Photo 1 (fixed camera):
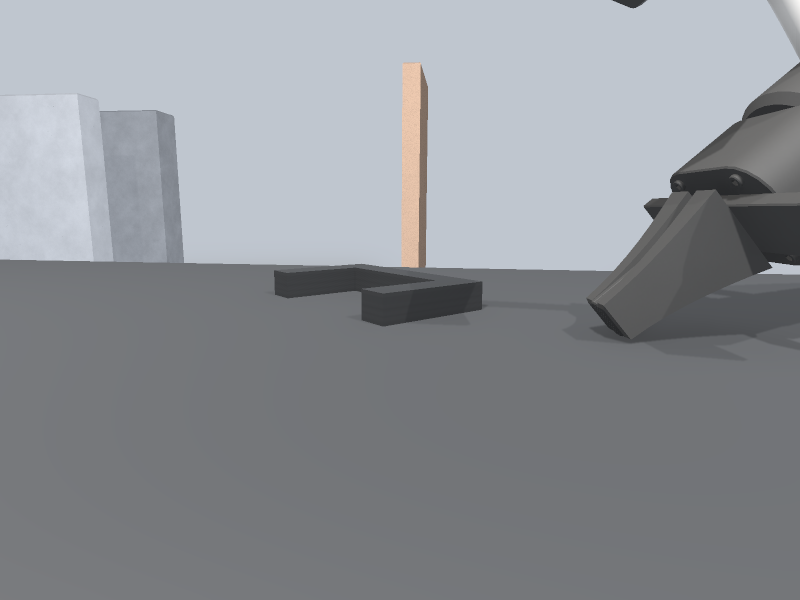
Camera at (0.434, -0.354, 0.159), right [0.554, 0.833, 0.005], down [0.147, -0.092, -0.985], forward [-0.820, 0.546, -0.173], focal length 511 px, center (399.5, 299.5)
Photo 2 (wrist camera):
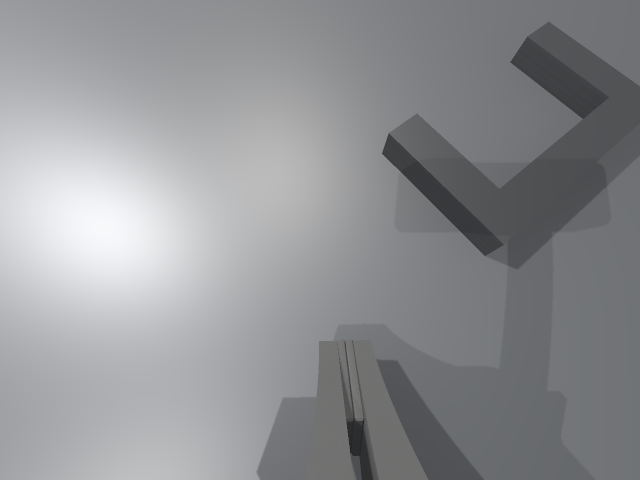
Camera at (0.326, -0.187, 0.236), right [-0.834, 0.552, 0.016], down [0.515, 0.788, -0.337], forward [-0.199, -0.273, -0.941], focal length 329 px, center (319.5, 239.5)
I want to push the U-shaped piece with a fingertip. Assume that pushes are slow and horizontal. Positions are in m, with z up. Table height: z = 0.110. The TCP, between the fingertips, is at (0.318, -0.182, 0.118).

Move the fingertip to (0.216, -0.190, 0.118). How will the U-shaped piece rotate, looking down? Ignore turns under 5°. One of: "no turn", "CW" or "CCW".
CCW

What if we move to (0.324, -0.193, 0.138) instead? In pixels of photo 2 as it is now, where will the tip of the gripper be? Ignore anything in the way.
(311, 334)

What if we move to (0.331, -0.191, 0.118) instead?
(296, 356)

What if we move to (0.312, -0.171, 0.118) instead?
(376, 374)

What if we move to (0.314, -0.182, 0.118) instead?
(354, 349)

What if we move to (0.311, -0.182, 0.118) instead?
(360, 345)
